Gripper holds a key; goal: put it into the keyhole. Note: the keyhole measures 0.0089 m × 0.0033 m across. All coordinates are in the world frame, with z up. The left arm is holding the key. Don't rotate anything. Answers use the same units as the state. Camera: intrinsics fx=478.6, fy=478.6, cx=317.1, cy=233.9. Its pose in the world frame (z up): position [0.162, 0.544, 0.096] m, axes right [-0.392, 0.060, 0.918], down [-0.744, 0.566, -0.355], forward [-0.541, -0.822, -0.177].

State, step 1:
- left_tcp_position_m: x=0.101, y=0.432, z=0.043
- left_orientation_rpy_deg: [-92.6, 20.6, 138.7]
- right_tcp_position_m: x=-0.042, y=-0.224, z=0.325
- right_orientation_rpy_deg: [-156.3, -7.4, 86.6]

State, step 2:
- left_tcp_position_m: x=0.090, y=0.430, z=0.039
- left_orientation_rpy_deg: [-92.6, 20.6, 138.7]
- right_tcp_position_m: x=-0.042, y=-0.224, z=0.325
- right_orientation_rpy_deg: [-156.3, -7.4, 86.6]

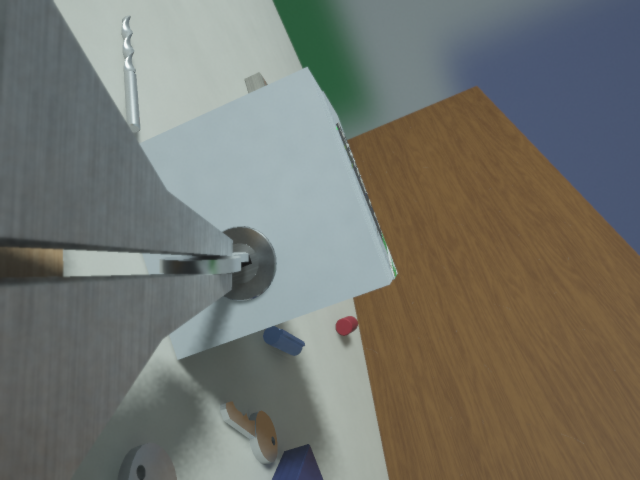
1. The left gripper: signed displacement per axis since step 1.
x=-0.011, y=-0.002, z=-0.004
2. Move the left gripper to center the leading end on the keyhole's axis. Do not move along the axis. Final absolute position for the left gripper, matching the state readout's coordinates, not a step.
x=0.088, y=0.431, z=0.037
